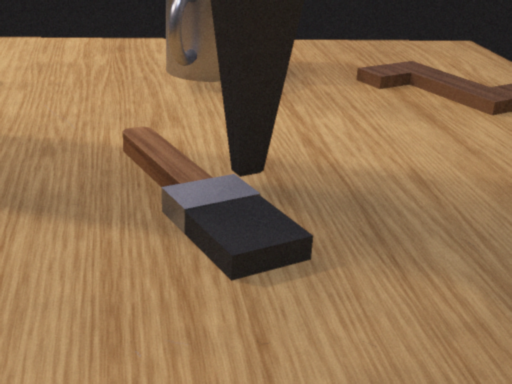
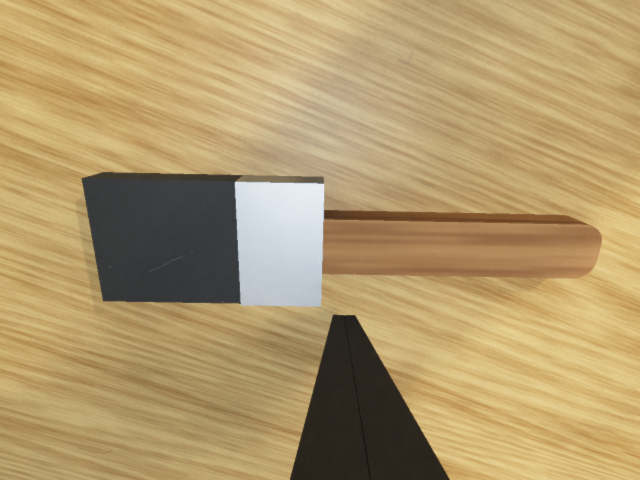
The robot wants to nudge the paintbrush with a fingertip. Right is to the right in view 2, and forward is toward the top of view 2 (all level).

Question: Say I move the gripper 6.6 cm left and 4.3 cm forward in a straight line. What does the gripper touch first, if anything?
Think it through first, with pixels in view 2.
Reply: Path of the gripper's tip: (342, 332) to (134, 212)
Height above the table: 0.8 cm to 0.8 cm
After 0.9 cm, a finger hits the paintbrush at (309, 306).
Answer: The paintbrush
